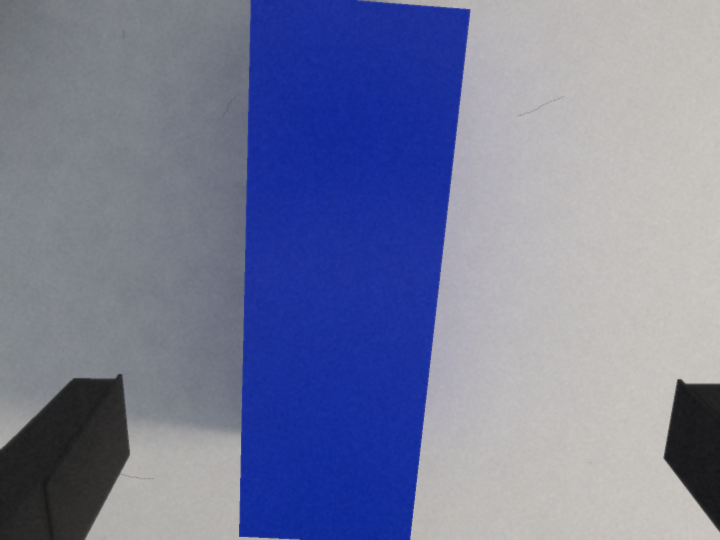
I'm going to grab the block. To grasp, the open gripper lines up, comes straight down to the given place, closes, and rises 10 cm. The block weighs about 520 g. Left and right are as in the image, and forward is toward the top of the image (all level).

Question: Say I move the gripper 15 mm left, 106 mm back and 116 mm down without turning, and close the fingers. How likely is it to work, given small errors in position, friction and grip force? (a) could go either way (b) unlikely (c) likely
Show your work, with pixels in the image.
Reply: Open fingertips: (208, 507) and (460, 508)
Their height above the table: 27 mm
Way in: clear.
Between the pads: nothing. They close 4 mm to the side of it.
Answer: b

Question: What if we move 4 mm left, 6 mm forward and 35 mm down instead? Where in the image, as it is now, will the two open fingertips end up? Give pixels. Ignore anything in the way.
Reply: (155, 311) and (587, 315)

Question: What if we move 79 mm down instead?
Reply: (211, 273) and (548, 277)

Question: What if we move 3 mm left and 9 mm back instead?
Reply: (114, 457) and (646, 461)

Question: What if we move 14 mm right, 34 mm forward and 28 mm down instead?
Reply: (222, 190) and (701, 197)

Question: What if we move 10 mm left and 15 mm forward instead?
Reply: (58, 335) and (624, 341)
